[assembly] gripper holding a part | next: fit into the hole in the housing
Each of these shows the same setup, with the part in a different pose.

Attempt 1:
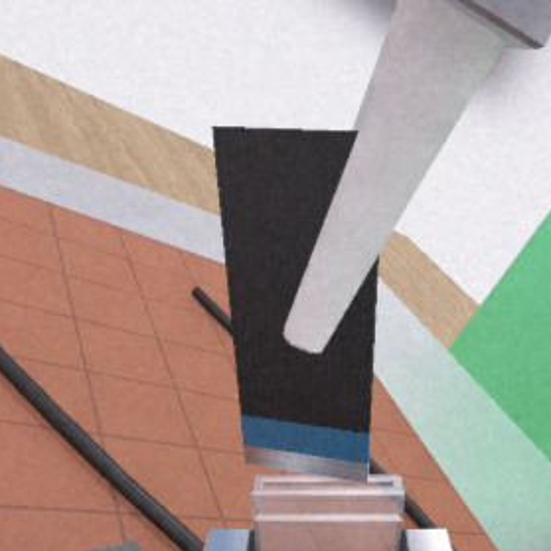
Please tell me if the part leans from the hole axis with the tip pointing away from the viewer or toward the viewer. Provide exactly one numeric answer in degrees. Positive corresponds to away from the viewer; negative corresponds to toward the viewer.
0.0

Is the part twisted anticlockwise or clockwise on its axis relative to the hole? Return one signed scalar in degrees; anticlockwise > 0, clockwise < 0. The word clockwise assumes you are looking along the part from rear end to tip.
-15.3

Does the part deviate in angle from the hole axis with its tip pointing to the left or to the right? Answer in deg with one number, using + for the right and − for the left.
0.0

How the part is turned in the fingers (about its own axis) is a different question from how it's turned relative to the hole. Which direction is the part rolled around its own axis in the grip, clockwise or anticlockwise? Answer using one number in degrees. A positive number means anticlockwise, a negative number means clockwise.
-15.3

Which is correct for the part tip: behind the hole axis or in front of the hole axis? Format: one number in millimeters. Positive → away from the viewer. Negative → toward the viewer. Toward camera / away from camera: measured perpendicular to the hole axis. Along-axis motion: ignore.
1
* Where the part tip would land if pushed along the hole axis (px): (305, 481)

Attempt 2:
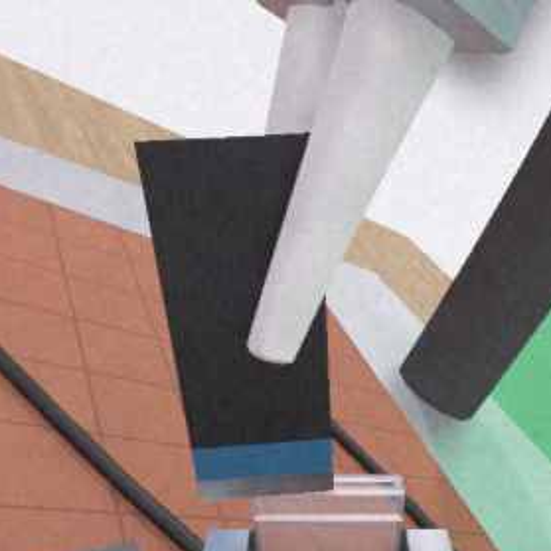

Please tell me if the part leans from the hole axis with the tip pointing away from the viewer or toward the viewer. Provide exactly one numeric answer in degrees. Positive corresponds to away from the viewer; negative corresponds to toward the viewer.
-4.3

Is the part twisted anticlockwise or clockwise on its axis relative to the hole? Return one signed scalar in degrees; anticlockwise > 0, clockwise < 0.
5.4

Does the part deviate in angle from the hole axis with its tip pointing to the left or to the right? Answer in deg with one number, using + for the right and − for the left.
2.0

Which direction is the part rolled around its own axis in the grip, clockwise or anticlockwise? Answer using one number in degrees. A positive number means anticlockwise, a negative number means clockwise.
-23.9

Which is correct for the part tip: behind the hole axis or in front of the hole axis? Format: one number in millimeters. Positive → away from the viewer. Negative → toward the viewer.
-5
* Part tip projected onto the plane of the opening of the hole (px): (268, 502)

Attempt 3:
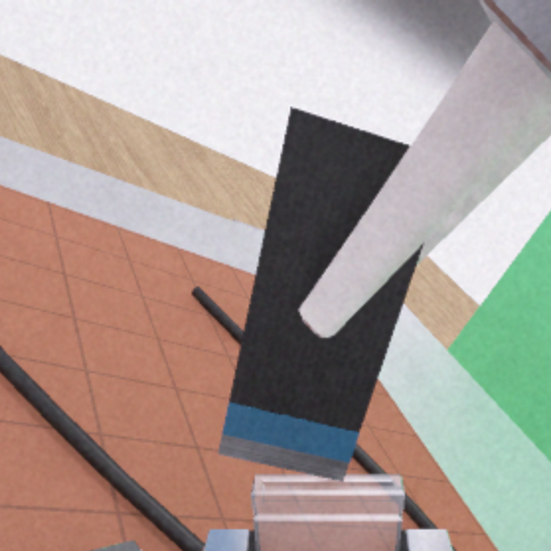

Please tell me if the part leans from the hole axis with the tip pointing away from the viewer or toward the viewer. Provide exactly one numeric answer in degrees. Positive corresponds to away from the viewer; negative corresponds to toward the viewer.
-5.1

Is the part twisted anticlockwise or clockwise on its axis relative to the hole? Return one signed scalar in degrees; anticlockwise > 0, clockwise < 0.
1.3

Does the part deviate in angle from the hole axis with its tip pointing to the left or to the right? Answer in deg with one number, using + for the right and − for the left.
-15.8

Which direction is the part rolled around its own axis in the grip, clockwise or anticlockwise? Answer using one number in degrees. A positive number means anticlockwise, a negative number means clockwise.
25.5

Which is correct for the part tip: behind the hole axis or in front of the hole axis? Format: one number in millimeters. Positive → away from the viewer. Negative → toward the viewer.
1
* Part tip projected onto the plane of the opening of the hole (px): (282, 481)

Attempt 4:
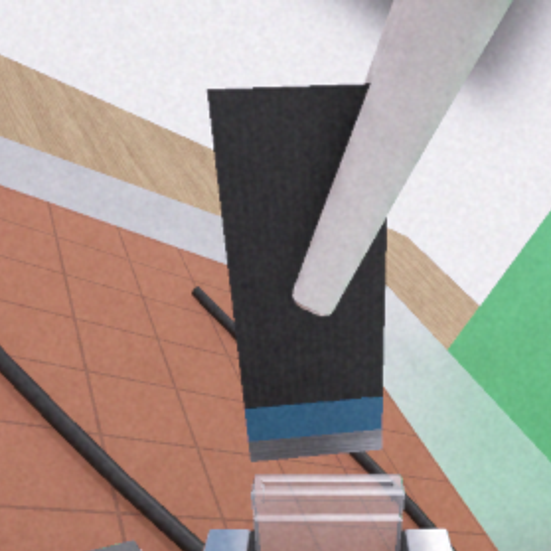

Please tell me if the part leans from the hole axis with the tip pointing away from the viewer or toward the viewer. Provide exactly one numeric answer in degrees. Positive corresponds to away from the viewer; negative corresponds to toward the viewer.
-2.4

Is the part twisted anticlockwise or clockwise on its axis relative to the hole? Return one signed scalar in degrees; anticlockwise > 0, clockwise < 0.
8.0

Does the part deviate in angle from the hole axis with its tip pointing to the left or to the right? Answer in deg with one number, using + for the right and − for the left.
1.6

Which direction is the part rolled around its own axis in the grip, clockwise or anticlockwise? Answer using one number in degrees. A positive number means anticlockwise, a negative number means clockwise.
8.0

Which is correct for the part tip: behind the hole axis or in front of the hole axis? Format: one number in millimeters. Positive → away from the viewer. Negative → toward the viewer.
-1
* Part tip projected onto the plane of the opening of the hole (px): (316, 485)

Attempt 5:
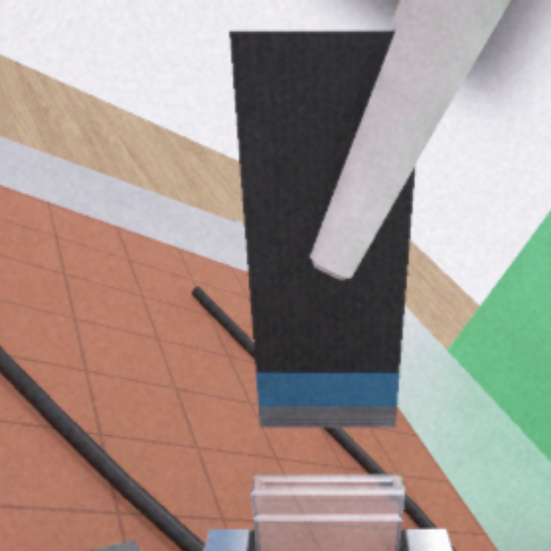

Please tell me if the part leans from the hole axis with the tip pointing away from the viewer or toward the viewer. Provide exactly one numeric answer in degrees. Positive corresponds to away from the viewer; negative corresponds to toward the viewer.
0.0

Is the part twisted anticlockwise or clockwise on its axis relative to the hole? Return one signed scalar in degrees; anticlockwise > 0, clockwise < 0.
0.0

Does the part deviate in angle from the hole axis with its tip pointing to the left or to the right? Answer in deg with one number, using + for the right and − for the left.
0.0

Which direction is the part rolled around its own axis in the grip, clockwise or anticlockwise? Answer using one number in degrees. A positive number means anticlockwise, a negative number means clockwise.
0.0

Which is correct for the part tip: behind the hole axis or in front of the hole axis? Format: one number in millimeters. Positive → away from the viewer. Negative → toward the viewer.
0
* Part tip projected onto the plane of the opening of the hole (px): (327, 482)

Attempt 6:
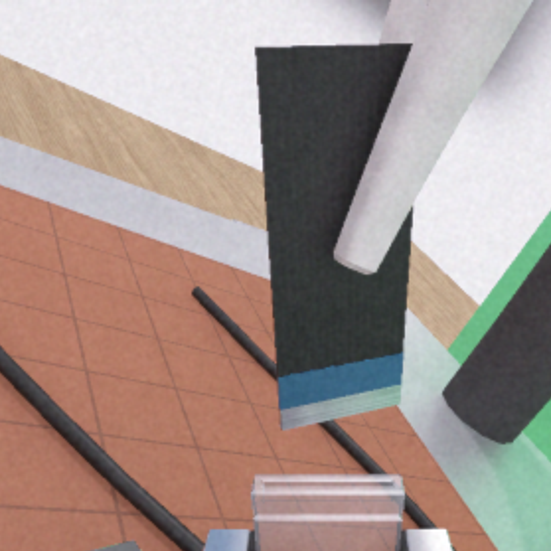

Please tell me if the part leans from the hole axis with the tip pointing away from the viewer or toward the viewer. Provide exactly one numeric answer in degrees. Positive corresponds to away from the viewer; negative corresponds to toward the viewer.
0.5

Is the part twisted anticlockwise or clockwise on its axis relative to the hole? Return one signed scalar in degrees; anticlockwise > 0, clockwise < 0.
22.3

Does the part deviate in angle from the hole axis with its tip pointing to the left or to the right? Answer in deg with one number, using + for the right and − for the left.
0.6

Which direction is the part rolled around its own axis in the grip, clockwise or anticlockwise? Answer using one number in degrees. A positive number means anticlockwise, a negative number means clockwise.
0.0

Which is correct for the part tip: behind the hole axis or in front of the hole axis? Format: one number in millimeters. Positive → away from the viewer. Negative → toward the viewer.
6
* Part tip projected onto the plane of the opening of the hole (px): (341, 464)
